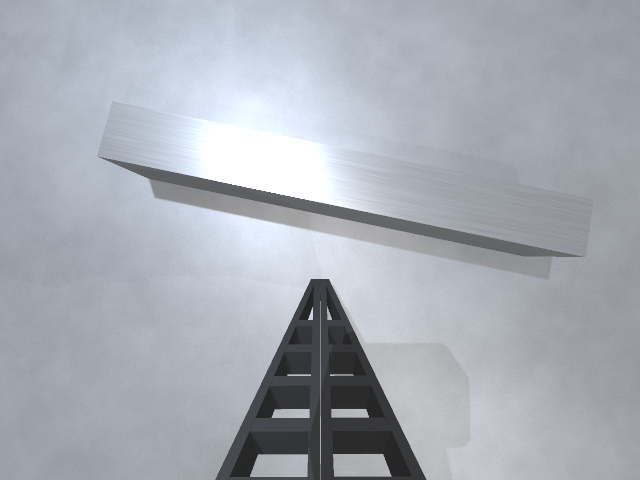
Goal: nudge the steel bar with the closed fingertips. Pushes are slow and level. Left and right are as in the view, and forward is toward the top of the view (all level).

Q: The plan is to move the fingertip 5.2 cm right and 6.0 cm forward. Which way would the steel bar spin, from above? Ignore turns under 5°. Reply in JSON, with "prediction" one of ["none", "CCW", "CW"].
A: {"prediction": "CCW"}
